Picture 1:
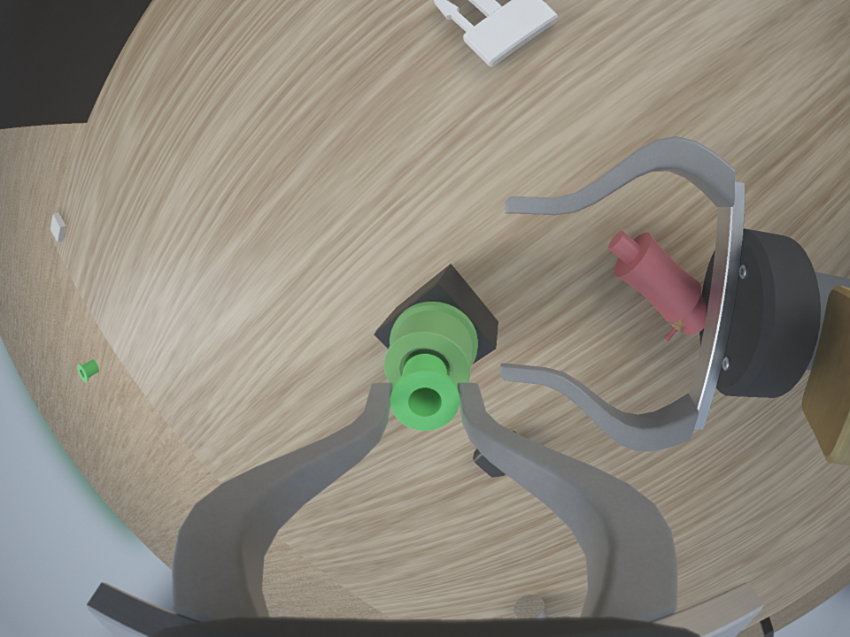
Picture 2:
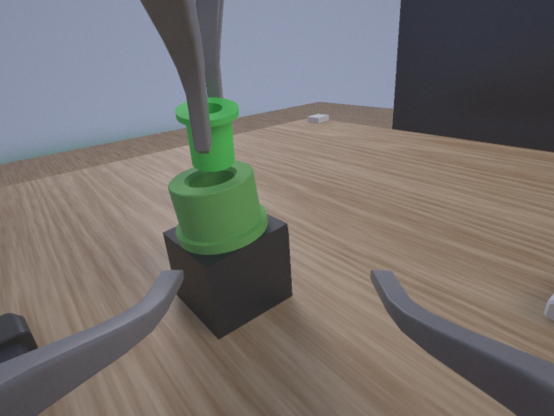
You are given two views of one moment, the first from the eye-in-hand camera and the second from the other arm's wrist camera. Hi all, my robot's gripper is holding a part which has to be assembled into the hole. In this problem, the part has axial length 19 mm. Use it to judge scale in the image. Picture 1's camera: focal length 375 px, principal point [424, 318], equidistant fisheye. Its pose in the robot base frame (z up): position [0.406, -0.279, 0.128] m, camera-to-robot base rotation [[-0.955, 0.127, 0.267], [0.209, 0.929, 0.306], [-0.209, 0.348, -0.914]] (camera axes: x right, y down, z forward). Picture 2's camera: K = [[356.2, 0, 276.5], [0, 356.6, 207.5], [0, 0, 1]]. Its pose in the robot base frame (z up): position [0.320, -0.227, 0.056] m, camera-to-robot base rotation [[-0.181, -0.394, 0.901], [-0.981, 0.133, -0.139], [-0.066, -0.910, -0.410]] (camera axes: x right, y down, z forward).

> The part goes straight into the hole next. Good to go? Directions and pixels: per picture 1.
Not yet. Tilt the part's back end 6 degrees to the left and 10 degrees away from the viewer, pivoting on its leading end. Move the part 2.4 mm away from the viewer. Then push it straight in.

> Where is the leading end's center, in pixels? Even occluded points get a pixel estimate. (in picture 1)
[424, 374]

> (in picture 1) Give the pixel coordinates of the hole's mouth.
[426, 371]

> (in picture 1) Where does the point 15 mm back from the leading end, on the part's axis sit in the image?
[424, 396]

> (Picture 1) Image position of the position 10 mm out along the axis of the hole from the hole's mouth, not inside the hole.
[421, 387]

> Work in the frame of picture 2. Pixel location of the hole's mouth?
[210, 176]

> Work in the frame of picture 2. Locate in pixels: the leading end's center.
[213, 160]

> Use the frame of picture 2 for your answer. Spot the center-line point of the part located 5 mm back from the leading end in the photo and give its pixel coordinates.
[212, 147]

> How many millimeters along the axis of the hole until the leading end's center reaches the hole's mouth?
5.6 mm

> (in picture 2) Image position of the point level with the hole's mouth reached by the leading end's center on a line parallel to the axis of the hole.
[217, 175]

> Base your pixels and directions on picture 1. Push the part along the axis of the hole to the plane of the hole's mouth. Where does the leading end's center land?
[427, 365]

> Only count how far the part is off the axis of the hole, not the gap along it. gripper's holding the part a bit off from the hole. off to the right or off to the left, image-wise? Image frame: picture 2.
to the right

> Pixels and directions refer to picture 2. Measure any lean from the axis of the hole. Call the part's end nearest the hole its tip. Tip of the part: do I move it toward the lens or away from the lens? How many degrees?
Toward the lens, 10°

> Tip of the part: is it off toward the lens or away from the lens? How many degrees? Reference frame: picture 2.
Away from the lens, 10°
